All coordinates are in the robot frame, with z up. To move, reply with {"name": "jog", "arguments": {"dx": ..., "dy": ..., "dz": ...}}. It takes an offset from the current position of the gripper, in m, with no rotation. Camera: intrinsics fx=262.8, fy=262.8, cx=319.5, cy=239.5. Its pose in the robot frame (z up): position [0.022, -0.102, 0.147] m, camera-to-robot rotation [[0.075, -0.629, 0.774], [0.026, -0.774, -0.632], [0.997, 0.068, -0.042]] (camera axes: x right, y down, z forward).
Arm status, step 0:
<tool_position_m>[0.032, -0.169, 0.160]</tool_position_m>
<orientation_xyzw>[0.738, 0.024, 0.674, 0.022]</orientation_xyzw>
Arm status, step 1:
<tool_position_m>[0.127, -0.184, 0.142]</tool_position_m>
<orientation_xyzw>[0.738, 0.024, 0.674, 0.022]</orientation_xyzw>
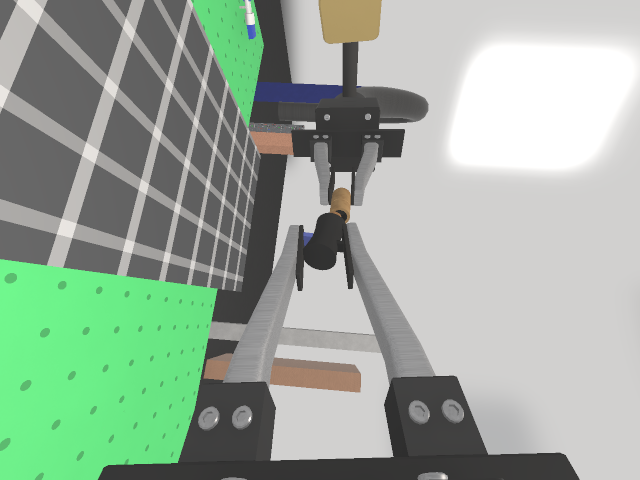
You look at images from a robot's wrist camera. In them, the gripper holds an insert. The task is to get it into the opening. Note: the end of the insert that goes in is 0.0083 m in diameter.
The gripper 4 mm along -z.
{"name": "jog", "arguments": {"dx": 0.000, "dy": 0.000, "dz": -0.004}}

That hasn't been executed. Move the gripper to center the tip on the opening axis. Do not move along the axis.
{"name": "jog", "arguments": {"dx": 0.000, "dy": 0.000, "dz": 0.003}}
